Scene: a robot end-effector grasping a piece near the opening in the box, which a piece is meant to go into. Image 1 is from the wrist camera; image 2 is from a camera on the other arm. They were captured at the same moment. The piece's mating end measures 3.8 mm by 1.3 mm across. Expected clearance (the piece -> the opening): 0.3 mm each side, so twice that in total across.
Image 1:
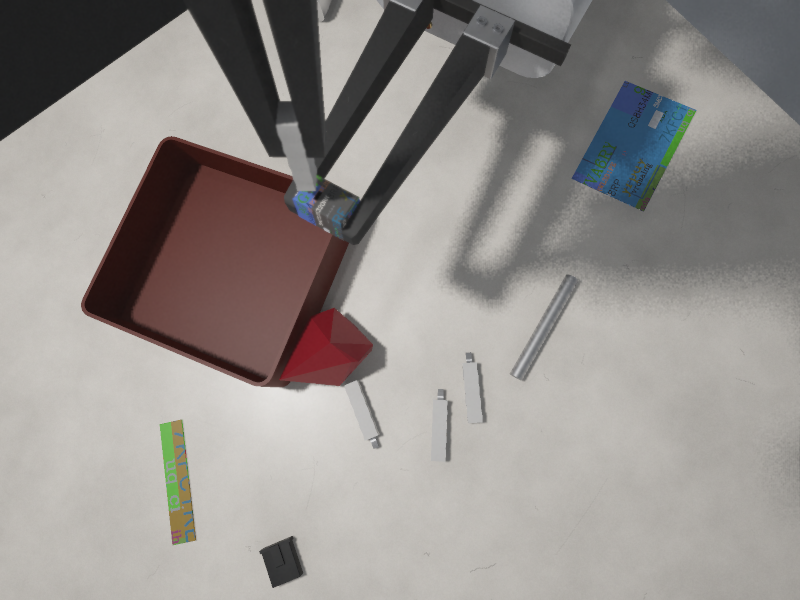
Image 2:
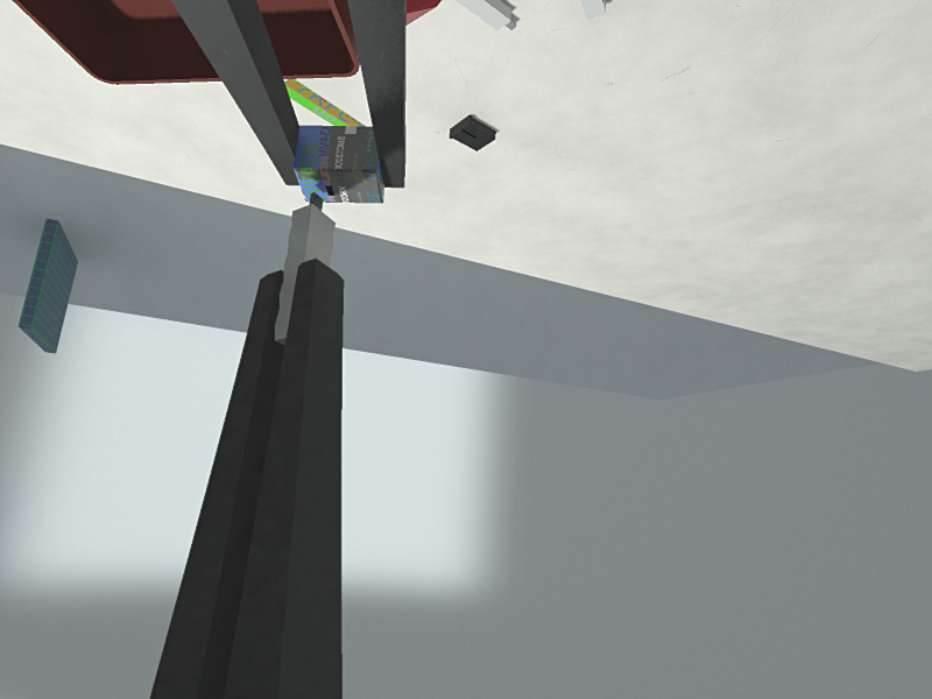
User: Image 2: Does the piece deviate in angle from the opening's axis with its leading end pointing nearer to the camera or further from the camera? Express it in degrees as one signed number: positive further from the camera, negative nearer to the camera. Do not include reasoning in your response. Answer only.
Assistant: 0
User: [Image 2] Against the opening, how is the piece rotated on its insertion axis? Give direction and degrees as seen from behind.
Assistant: Anticlockwise 30°
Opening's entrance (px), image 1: [317, 195]
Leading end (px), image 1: [309, 189]
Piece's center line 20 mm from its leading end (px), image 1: [301, 160]
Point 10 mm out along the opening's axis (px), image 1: [314, 182]
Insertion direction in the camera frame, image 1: [-0.02, 0.31, 0.95]
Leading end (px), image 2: [317, 196]
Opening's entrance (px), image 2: [329, 190]
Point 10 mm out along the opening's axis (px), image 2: [326, 219]
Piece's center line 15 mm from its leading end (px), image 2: [311, 240]
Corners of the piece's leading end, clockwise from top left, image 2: [310, 193], [314, 191], [323, 199], [320, 200]
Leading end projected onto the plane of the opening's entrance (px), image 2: [317, 190]
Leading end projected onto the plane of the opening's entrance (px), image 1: [310, 192]
